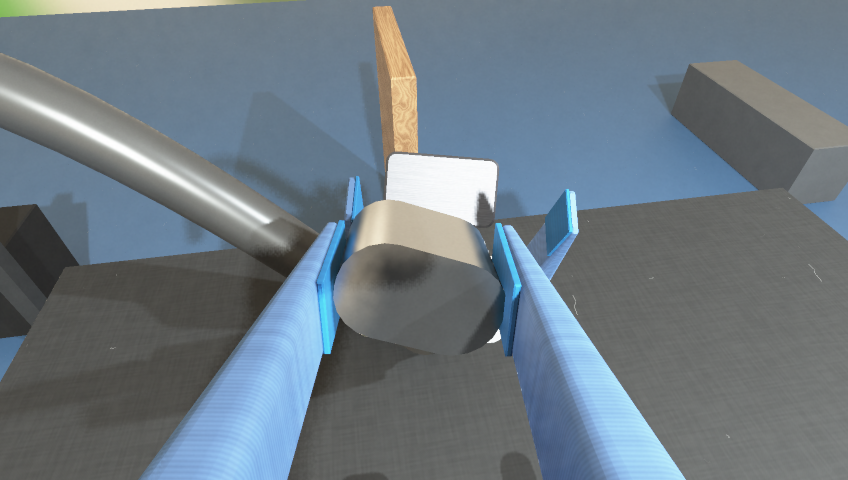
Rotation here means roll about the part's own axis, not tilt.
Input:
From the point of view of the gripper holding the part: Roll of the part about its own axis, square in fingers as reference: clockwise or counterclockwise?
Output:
Clockwise

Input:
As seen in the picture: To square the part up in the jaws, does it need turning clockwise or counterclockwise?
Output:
Counterclockwise

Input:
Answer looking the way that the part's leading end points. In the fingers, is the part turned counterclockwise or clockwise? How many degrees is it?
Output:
Clockwise, 17°
